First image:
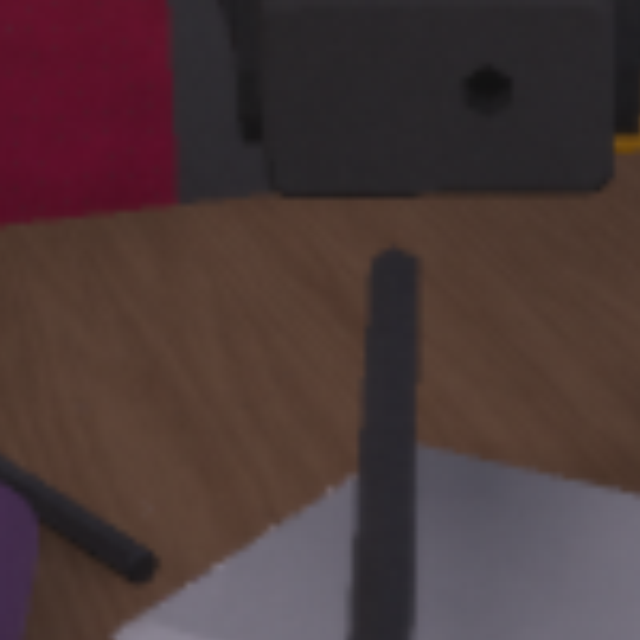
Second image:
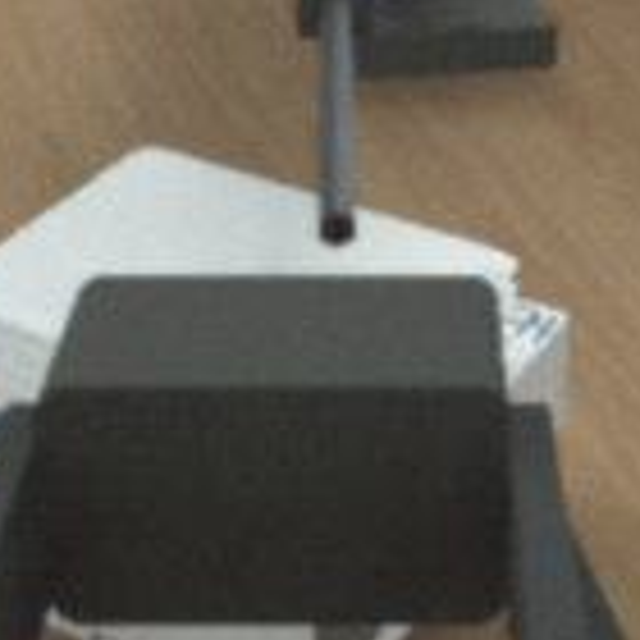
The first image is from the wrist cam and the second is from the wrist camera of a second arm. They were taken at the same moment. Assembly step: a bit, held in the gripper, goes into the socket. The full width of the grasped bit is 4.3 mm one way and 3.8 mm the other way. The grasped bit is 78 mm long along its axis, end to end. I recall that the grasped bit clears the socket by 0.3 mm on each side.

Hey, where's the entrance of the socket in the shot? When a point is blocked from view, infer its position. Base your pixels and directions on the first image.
(487, 91)

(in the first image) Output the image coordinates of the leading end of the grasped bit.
(394, 269)

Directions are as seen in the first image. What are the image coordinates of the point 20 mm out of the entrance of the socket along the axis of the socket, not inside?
(481, 169)

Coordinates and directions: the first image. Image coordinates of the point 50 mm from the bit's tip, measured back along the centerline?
(381, 617)

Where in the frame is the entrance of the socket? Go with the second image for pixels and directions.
(231, 371)

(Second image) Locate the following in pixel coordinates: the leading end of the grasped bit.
(336, 231)

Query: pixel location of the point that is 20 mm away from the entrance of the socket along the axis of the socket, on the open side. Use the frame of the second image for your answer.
(255, 246)

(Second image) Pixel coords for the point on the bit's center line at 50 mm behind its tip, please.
(335, 45)

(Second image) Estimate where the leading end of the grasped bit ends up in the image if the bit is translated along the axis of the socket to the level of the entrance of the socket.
(318, 418)

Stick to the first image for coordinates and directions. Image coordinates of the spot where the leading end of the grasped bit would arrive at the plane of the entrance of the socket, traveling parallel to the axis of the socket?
(415, 136)

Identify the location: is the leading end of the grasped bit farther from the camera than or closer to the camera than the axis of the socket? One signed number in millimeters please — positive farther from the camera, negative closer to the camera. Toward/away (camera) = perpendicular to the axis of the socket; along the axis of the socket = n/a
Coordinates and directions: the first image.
5.1

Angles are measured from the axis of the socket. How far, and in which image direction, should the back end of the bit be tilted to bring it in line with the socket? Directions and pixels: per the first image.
3° to the left

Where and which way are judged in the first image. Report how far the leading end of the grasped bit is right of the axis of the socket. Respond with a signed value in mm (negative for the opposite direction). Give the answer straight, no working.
-6.0

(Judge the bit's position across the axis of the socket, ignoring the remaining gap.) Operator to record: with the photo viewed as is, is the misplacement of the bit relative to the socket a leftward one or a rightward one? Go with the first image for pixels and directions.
Leftward

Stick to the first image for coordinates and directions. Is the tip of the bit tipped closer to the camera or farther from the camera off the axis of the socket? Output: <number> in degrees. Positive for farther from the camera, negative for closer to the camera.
-1

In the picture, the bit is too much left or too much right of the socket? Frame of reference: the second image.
Too much right

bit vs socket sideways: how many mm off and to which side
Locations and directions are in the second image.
7.2 mm, right
